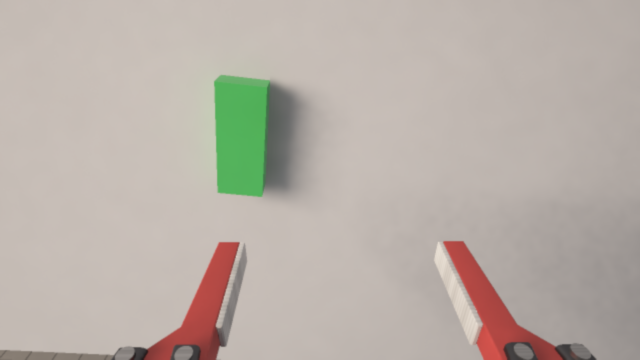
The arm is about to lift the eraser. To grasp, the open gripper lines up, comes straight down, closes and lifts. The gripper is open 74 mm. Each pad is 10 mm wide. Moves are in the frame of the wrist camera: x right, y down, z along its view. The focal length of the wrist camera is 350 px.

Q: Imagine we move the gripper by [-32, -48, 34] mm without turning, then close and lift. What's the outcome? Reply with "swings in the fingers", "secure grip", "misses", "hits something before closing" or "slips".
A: secure grip
